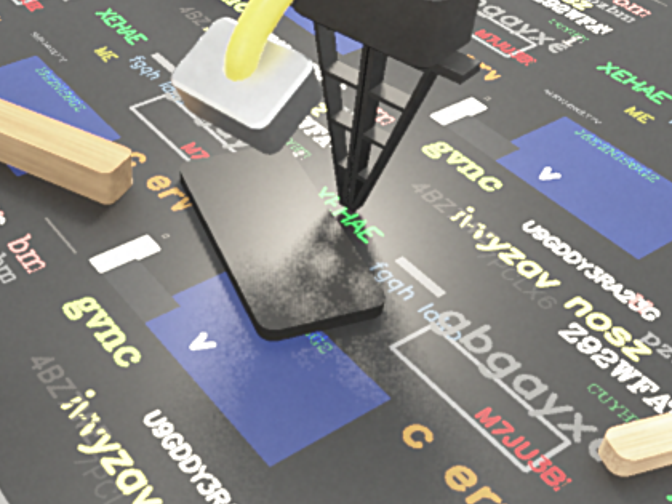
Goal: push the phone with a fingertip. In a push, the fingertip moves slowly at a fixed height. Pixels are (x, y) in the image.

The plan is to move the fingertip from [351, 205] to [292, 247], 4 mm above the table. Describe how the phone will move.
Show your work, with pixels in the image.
In the image, it goes mostly left.
The center of mass is at [275, 233].
The push's line passes below the center of mass.
Pushing left, below the center of mass, turns it clockwise.
Answer: It slides, and turns clockwise by about 15° (seen from above).
